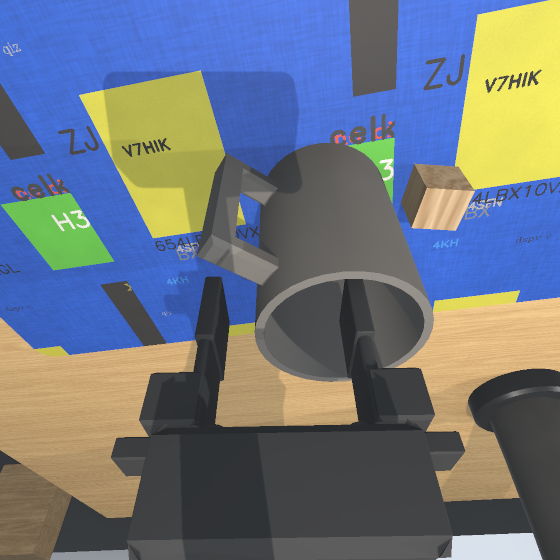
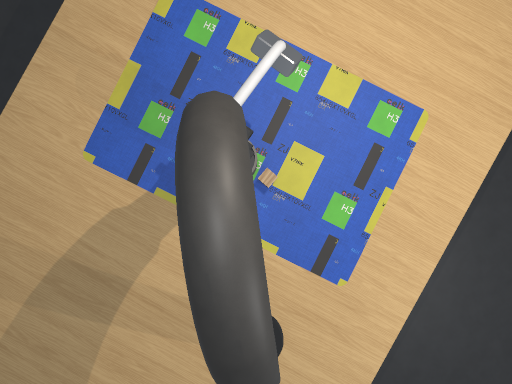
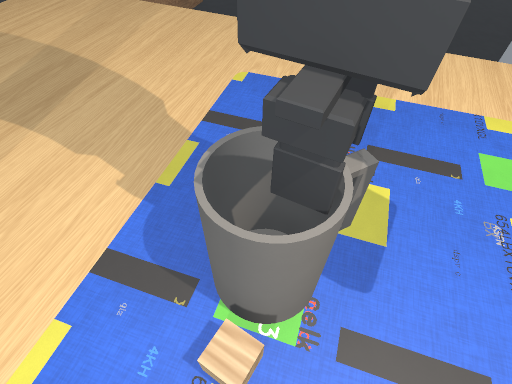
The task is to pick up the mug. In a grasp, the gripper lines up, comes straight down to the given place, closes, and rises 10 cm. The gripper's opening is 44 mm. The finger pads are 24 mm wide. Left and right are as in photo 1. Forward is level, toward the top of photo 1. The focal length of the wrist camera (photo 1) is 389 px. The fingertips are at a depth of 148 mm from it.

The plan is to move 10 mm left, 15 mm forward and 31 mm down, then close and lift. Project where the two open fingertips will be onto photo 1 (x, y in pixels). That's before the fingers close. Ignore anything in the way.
(204, 220) and (311, 217)

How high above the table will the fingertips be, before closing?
57 mm

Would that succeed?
No

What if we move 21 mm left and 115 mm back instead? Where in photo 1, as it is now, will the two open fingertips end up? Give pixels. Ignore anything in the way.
(209, 433) and (284, 431)

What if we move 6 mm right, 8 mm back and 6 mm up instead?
(241, 326) and (356, 324)

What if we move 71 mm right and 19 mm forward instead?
(425, 262) and (552, 259)
